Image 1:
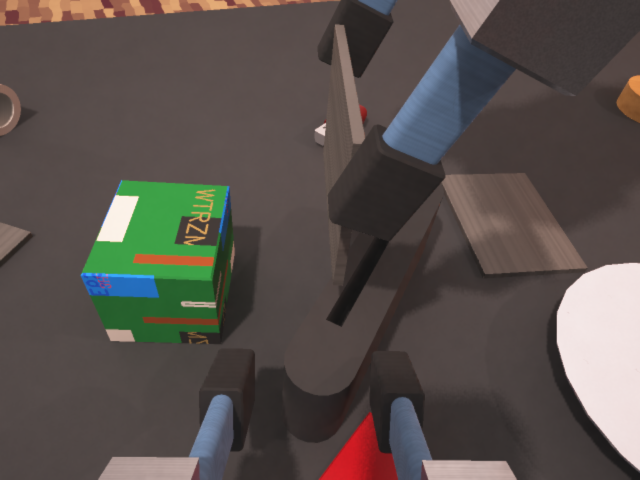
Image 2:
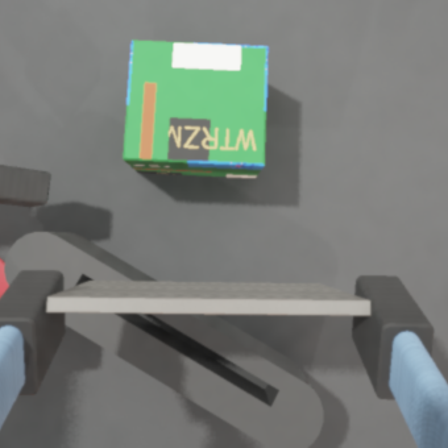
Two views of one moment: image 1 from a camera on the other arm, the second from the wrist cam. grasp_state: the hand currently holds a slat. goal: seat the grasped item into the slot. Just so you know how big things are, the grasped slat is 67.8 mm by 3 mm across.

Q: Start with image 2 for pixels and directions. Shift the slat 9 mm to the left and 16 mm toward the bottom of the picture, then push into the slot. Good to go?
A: Not yet. Twist the slat 29 deg clockwise, as seen from its tail end. Then make that move, and push it straight in.
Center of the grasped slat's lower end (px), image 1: [331, 210]
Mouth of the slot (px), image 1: [376, 249]
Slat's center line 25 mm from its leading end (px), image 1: [338, 150]
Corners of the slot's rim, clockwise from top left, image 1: [402, 191], [414, 195], [341, 327], [325, 319]
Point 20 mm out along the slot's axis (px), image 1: [386, 208]
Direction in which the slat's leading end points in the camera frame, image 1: [-0.08, 0.71, 0.70]
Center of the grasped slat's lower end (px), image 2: [205, 287]
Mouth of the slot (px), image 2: [175, 339]
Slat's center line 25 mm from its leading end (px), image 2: [208, 295]
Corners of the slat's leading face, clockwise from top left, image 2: [90, 280], [319, 283], [319, 294], [89, 291]
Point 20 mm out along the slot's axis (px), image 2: [170, 351]
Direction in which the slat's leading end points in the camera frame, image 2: [-0.06, 0.18, 0.98]
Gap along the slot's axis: 10 mm
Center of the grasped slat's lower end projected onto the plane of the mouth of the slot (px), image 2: [206, 284]
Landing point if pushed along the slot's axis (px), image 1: [328, 229]

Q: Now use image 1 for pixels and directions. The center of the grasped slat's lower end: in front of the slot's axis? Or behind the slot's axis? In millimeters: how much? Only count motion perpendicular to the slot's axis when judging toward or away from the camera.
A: 5 mm behind

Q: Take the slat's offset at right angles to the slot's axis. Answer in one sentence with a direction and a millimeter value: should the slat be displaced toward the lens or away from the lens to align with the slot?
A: It should be displaced 5 mm toward the lens.
